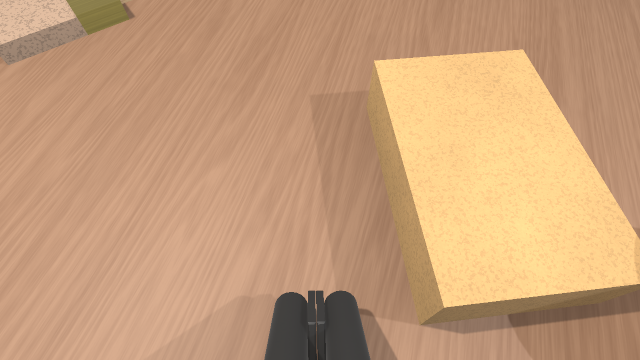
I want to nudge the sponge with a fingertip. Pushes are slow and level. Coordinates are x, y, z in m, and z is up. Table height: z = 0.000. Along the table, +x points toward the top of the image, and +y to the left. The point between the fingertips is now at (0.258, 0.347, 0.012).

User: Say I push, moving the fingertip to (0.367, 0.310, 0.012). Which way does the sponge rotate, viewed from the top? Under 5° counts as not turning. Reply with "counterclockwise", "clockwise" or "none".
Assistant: clockwise

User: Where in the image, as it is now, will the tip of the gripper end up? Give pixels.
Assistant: (391, 89)

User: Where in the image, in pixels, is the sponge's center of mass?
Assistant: (477, 171)
